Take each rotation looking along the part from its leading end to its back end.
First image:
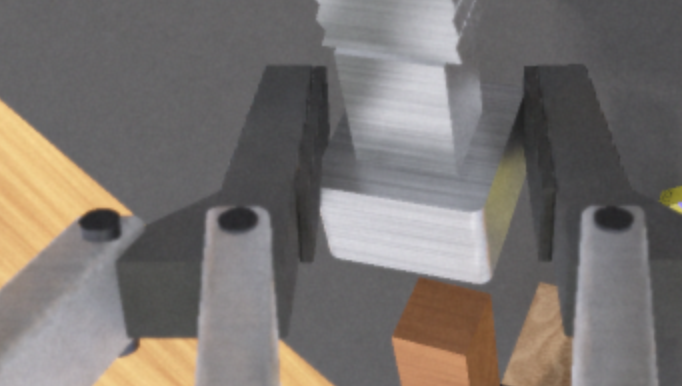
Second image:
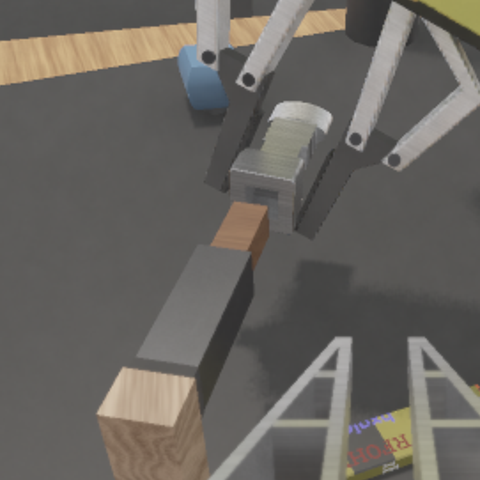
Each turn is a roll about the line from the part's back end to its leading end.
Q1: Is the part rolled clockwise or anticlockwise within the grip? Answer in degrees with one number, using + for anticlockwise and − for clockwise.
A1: +17.2

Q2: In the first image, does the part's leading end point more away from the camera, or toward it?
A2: Away

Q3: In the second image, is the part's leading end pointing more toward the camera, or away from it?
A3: Toward

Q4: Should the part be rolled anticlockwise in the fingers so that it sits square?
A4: No
